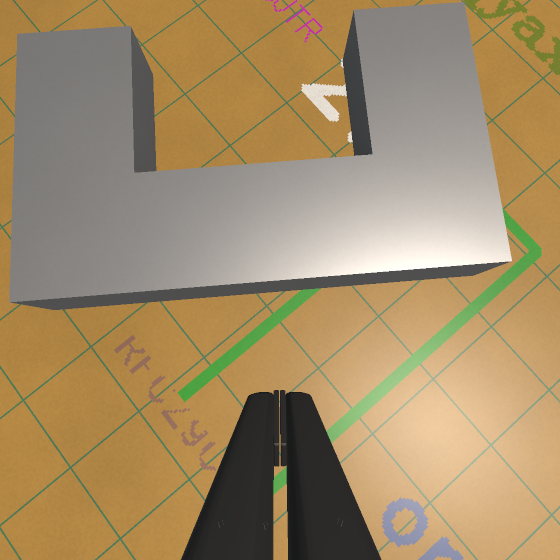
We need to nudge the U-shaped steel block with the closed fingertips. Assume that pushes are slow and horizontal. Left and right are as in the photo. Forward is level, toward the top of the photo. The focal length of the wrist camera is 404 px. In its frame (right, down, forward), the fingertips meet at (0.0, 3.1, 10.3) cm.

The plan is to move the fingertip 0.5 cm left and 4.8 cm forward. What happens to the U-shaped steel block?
It slides along with almost no turn.

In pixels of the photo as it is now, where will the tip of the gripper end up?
(260, 219)

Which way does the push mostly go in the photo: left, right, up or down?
up

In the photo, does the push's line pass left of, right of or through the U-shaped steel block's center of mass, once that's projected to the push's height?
Through it
